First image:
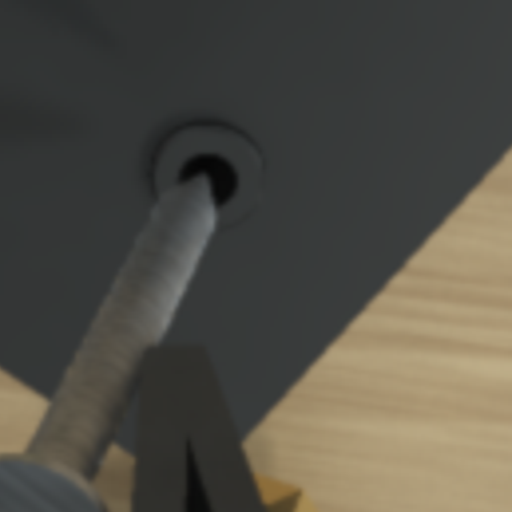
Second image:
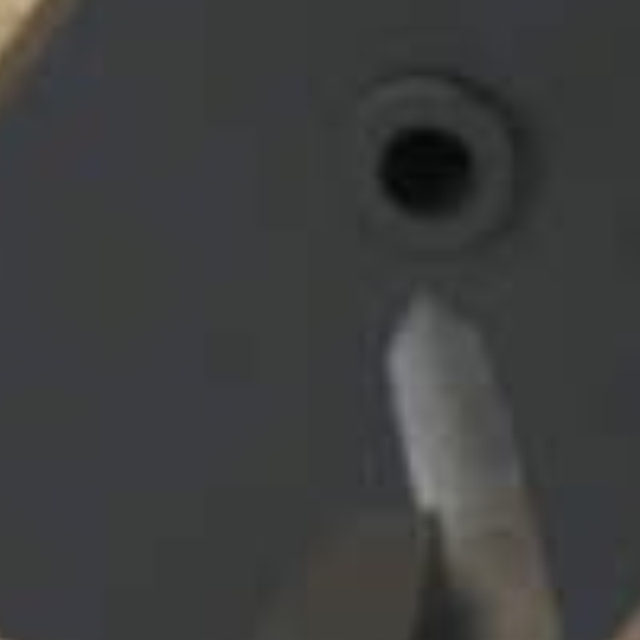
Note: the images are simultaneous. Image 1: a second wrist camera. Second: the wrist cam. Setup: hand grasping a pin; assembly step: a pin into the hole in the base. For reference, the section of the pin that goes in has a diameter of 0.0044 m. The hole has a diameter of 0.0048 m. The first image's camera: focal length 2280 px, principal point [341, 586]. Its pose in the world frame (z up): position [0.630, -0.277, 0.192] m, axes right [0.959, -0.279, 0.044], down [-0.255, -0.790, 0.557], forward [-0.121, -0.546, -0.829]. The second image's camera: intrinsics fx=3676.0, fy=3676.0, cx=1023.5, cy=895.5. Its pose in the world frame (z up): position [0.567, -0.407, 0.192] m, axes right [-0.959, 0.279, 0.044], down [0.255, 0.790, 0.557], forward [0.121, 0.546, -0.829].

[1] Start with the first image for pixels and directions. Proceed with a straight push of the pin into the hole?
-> No. Swing the pin's rear end 11° right, pivoting on its leading end. Move the pin 3.3 mm farther from the camera. Then guide it straight in.
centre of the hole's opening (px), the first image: [207, 181]
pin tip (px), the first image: [203, 179]
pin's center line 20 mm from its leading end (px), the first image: [146, 292]
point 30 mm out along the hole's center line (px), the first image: [205, 361]
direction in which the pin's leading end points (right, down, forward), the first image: [0.14, -0.54, 0.83]
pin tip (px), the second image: [424, 298]
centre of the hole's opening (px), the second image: [427, 172]
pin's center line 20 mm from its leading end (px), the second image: [471, 500]
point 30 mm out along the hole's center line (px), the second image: [361, 459]
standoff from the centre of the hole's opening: 7.1 mm
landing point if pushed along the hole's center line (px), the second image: [438, 236]
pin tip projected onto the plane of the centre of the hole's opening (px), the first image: [203, 142]
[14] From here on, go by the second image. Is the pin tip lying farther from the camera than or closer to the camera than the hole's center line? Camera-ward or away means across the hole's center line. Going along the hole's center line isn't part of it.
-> farther
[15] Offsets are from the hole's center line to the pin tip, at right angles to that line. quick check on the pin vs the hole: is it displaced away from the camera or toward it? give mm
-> away from the camera, 3.1 mm
